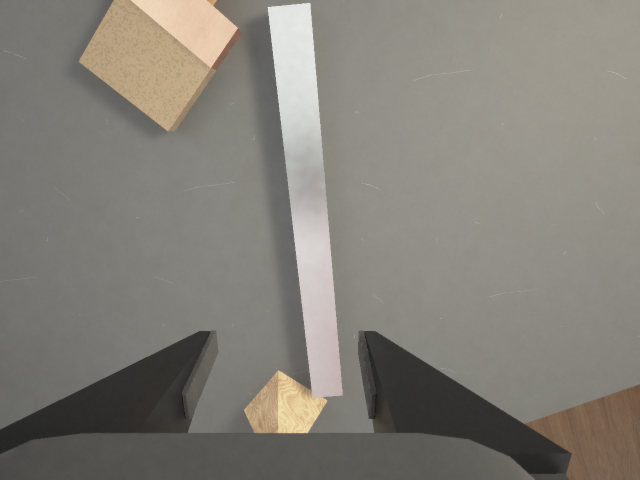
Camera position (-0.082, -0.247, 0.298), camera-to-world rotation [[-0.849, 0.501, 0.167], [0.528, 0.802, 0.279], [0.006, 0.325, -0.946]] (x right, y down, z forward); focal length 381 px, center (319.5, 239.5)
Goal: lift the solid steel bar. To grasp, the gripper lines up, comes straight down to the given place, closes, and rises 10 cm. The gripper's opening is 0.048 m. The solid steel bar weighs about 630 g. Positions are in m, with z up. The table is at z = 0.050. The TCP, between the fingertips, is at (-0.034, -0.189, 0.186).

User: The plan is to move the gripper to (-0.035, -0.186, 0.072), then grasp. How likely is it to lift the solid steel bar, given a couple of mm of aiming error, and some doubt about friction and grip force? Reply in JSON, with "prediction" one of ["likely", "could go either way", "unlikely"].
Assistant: {"prediction": "unlikely"}
